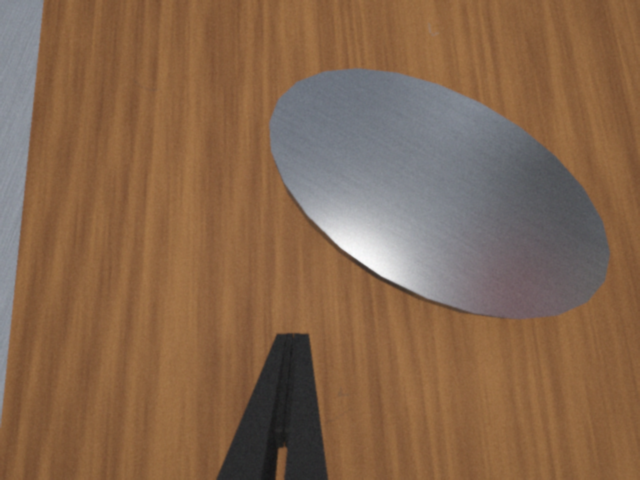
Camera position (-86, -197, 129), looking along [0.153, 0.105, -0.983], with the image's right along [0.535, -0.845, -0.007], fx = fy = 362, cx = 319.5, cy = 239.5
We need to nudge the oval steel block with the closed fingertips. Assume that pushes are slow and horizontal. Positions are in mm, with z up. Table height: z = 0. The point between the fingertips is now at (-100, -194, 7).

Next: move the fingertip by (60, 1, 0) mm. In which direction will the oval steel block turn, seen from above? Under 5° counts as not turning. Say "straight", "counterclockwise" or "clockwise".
clockwise

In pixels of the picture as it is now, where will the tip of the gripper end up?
(384, 191)

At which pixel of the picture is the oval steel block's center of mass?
(428, 191)

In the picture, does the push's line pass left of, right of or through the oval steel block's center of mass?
Left of it

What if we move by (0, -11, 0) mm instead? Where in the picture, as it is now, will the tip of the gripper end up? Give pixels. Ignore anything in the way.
(323, 359)

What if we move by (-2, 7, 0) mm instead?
(272, 333)
